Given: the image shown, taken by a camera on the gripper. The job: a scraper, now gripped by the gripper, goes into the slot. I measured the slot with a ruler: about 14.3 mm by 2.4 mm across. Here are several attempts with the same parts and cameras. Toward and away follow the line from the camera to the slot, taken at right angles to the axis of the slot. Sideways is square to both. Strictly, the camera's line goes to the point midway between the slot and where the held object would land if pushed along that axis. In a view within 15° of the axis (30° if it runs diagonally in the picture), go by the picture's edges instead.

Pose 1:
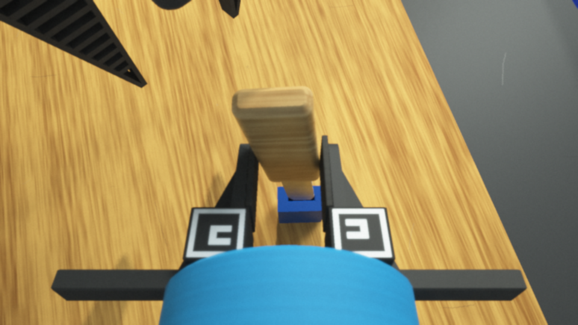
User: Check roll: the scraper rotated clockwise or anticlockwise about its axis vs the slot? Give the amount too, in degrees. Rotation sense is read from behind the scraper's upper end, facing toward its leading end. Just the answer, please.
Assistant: 2° clockwise
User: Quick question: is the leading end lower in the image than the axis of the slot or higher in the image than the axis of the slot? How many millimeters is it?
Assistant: 3.3 mm lower
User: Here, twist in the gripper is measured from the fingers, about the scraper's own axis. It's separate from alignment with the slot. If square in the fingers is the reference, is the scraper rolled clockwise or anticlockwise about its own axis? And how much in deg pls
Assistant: 0°
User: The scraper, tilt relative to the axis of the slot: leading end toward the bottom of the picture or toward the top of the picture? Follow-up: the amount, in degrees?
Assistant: 0°
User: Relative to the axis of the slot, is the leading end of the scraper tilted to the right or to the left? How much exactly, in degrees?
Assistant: 6° right
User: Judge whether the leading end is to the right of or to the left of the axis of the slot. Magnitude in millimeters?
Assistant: 0.1 mm right
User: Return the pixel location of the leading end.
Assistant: (302, 199)
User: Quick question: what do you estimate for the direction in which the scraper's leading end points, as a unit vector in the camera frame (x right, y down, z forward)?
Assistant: [0.10, 0.32, 0.94]

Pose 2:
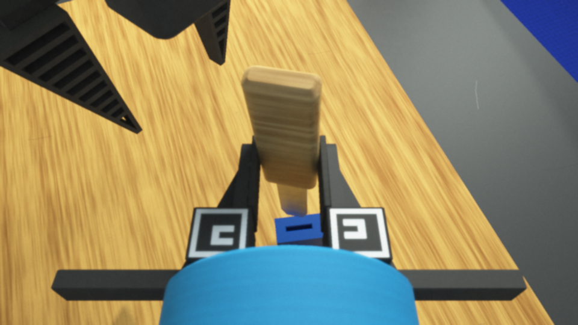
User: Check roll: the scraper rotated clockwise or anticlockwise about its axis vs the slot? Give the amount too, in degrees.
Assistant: 19° clockwise
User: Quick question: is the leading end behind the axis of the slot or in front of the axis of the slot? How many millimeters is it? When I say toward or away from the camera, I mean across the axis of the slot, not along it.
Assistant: 0.2 mm in front
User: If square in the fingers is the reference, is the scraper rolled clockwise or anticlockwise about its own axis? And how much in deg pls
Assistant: 12° clockwise
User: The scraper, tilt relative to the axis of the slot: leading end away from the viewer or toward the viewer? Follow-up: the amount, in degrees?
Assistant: 1° away
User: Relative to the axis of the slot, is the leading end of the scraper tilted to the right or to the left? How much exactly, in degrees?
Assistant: 2° right
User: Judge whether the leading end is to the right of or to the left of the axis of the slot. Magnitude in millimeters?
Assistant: 2.1 mm left
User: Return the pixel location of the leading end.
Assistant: (294, 215)
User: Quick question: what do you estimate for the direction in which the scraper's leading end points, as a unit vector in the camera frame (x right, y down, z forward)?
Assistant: [0.05, 0.44, 0.90]

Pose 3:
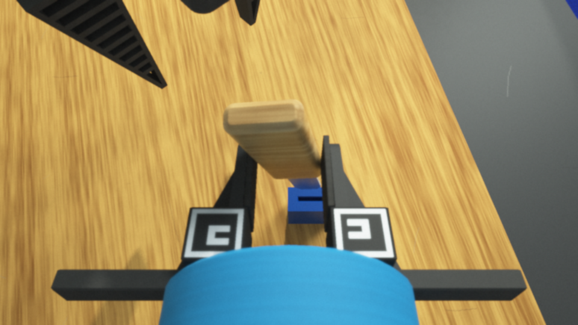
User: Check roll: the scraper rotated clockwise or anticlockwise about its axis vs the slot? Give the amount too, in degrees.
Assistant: 0°
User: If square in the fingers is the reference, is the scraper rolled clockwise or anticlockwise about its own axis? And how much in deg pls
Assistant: 1° anticlockwise
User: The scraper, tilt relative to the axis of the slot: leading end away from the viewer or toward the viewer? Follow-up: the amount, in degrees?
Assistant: 8° away
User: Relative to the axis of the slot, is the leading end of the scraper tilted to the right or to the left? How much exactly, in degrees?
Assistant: 8° right
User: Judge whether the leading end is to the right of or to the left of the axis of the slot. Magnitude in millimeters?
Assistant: 1.7 mm left
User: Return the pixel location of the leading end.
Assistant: (309, 188)
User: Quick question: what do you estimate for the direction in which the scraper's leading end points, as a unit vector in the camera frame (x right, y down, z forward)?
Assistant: [0.16, 0.23, 0.96]

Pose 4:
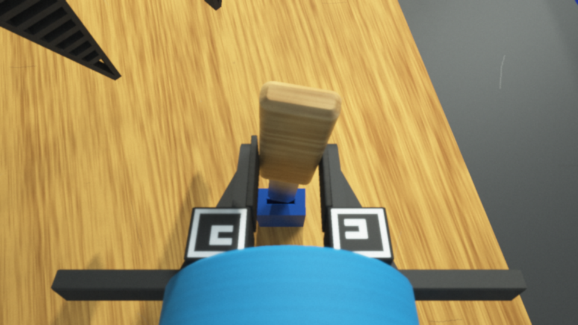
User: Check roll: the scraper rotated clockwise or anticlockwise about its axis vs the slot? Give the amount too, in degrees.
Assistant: 8° clockwise
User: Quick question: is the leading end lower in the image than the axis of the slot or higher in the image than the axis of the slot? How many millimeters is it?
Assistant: 0.2 mm higher
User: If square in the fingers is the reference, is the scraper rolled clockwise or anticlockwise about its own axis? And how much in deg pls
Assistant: 8° clockwise
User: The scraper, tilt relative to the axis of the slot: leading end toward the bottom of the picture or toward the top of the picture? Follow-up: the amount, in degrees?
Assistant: 0°
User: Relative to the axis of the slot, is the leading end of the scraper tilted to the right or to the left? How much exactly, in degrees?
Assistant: 4° left
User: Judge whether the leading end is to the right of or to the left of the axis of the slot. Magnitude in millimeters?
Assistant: 0.1 mm left
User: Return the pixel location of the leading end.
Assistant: (280, 200)
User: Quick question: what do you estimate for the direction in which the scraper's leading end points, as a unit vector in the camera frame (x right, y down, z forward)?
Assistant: [-0.07, 0.33, 0.94]

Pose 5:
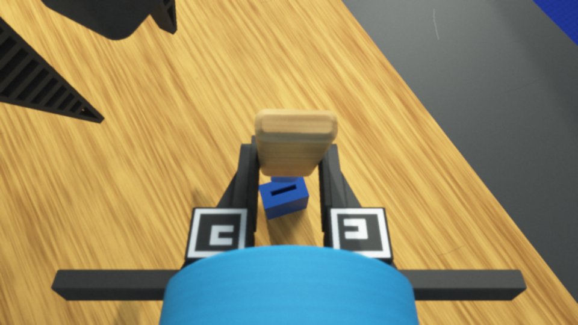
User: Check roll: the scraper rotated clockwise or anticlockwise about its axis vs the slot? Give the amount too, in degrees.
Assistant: 17° clockwise
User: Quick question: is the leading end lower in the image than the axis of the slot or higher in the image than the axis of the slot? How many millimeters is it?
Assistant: 0.5 mm higher
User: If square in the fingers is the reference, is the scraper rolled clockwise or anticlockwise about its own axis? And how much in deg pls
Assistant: 0°
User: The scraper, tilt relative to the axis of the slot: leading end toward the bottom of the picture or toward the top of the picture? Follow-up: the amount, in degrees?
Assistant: 8° up
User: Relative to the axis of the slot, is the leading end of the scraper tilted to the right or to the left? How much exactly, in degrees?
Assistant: 2° left
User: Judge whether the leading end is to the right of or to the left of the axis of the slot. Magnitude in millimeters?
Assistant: 0.1 mm left
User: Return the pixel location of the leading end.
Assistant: (283, 182)
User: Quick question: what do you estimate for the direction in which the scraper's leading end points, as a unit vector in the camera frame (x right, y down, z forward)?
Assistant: [-0.05, 0.18, 0.98]

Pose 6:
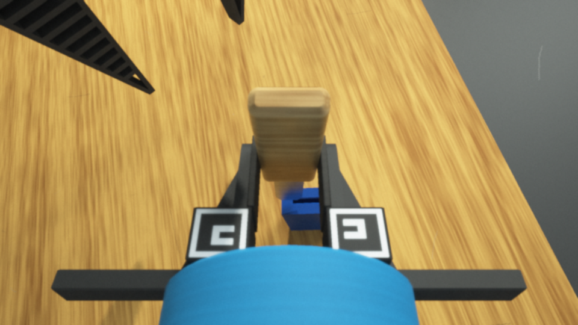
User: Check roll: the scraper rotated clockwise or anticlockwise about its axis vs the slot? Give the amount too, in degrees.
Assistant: 0°
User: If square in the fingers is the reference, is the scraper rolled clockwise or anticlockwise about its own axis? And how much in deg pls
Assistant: 0°
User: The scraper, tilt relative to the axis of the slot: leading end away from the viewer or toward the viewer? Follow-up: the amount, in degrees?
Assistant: 7° away
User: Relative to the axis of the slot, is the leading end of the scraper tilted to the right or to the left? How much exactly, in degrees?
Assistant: 6° left
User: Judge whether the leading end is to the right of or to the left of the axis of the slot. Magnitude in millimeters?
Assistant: 7.9 mm left
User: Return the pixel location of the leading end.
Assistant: (289, 199)
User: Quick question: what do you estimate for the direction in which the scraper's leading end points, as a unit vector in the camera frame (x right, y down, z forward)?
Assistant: [0.00, 0.32, 0.95]

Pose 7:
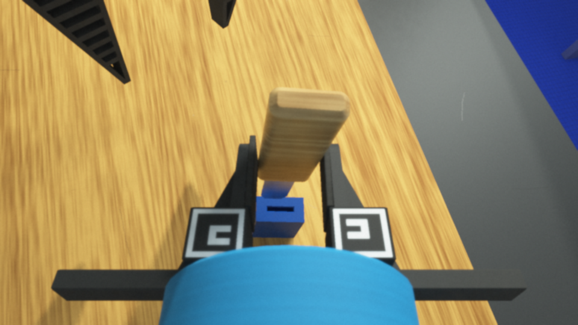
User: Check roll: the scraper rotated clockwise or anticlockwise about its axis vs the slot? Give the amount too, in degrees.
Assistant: 1° clockwise
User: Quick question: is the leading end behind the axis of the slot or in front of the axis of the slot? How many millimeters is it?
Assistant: 0.1 mm behind
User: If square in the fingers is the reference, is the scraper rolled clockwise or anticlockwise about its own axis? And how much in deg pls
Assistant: 0°
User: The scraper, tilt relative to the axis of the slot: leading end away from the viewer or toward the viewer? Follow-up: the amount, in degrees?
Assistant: 7° away
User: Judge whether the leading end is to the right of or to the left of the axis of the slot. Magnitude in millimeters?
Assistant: 5.9 mm left
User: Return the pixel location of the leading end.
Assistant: (272, 198)
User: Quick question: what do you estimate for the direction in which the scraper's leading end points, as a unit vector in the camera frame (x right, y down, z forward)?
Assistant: [-0.13, 0.31, 0.94]

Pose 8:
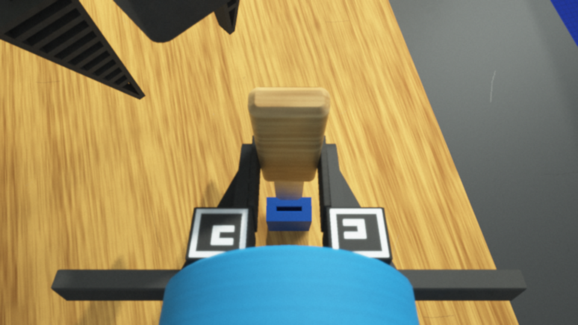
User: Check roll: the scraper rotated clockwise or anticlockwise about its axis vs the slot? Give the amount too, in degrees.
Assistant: 0°
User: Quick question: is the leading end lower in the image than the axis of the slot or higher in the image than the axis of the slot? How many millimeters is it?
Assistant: 0.0 mm
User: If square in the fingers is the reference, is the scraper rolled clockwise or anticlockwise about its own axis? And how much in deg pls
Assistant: 0°
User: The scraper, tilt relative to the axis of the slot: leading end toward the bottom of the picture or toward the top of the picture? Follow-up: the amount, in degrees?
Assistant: 0°
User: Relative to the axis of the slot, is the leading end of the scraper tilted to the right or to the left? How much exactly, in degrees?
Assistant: 0°
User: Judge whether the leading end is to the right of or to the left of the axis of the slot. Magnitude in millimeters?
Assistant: 0.0 mm
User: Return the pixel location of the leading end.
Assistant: (288, 199)
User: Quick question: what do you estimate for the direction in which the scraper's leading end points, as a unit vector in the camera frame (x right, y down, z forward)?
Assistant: [0.00, 0.32, 0.95]
